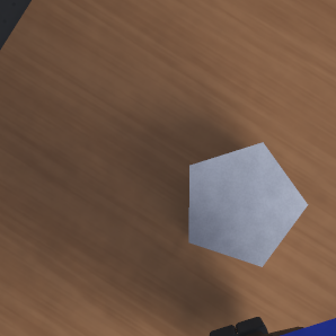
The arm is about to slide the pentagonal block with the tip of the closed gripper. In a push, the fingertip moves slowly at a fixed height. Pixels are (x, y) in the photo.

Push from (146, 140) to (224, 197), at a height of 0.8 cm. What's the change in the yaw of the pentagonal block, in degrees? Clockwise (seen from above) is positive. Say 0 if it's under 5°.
0
